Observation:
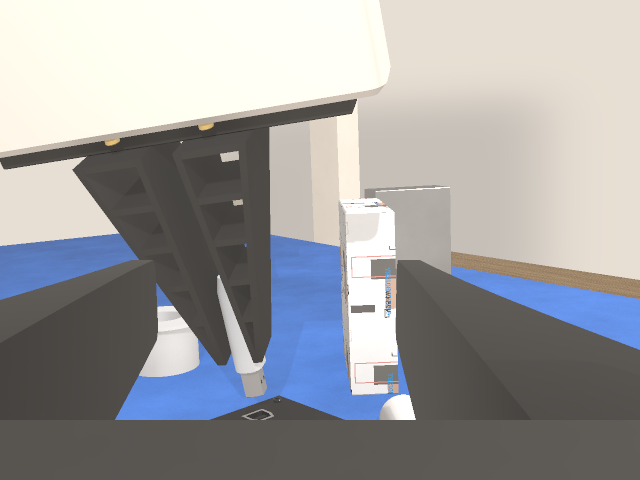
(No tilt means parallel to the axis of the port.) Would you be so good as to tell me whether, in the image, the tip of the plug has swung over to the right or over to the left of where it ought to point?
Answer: It has swung 9° over to the right.
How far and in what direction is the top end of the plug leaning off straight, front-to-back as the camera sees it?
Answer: 7° toward the camera
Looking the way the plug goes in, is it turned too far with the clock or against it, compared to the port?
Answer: Against it
